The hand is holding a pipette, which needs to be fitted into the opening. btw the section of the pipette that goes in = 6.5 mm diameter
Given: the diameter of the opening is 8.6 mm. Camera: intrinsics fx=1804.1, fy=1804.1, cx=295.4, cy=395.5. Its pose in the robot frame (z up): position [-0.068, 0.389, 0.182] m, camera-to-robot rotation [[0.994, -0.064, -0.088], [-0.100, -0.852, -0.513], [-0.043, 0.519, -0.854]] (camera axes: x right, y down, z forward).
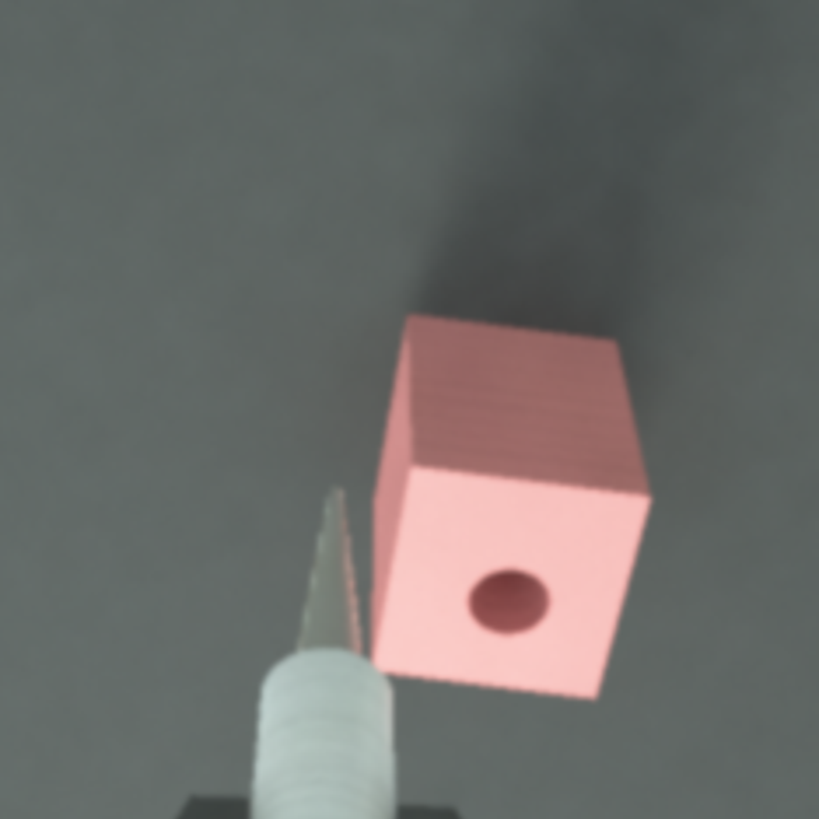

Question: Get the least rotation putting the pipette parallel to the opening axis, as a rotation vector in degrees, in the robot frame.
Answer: [0, 0, 0]

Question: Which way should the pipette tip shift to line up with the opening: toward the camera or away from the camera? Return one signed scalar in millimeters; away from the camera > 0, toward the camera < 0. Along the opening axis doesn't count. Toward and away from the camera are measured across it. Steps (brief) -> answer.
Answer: Tip at (336,491), opening at (509,602)
Gap along the axis ≈ 0.1 mm
Pushed straight in, it lands at (336,491)
Its miss has a component of 115.4 px toward the camera
Scale that way ≈ 7.92 px/mm
Offset = 115.4 / 7.92 = 14.6 mm
=> +14.6

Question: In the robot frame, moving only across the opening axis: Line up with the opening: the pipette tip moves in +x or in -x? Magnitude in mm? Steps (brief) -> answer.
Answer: Move right ≈ 17.3 mm, along [1.00, -0.04, 0.00]
Move away from the camera ≈ 14.6 mm, along [-0.04, -1.00, 0.00]
x: 17.3 × 1.0 + 14.6 × -0.04 = 16.7 mm
=> 16.7 mm +x

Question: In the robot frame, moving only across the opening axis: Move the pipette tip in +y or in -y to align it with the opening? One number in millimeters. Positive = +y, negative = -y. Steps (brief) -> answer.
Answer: Move right ≈ 17.3 mm, along [1.00, -0.04, 0.00]
Move away from the camera ≈ 14.6 mm, along [-0.04, -1.00, 0.00]
y: 17.3 × -0.04 + 14.6 × -1.0 = -15.3 mm
=> -15.3

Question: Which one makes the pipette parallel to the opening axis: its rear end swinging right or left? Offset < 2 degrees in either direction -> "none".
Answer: none
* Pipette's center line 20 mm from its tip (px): (330,615)
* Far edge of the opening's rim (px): (509,634)
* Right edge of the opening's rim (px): (550,601)
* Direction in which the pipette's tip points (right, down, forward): [0.04, -0.52, 0.85]
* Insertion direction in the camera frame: [0.04, -0.52, 0.85]
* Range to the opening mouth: 19.1 cm
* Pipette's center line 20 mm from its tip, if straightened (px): (330,615)
